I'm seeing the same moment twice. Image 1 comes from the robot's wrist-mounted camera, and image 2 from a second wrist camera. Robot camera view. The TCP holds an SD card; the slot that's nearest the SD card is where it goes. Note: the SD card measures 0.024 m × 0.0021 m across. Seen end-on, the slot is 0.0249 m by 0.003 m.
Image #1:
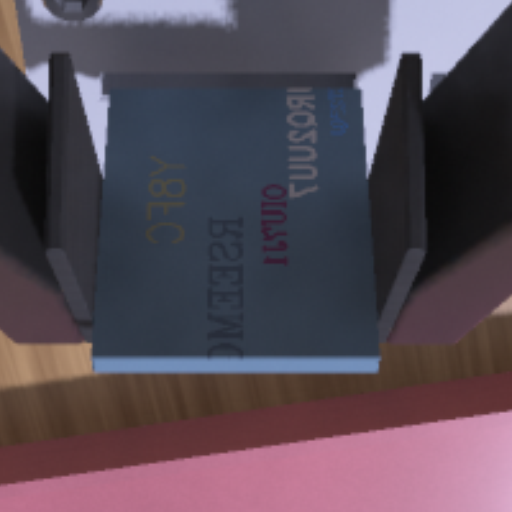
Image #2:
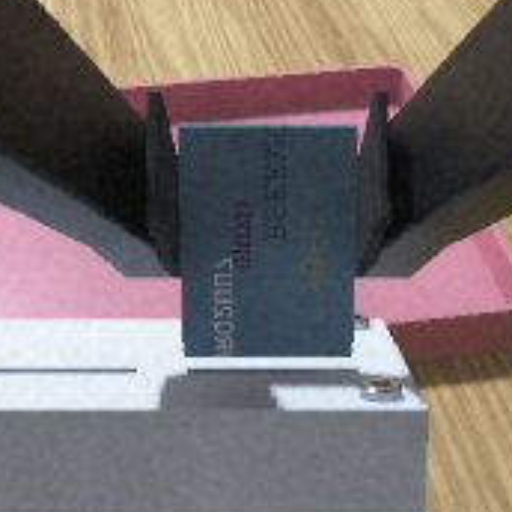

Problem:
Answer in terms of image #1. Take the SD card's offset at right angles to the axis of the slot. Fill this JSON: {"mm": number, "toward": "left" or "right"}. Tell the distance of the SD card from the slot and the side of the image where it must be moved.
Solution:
{"mm": 1, "toward": "left"}
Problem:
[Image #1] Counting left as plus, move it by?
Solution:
1 mm
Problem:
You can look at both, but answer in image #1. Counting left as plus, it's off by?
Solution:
-1 mm
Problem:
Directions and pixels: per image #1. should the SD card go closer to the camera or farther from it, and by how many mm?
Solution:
farther from the camera, 1 mm
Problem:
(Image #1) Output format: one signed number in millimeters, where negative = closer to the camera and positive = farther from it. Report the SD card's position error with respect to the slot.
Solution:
-1
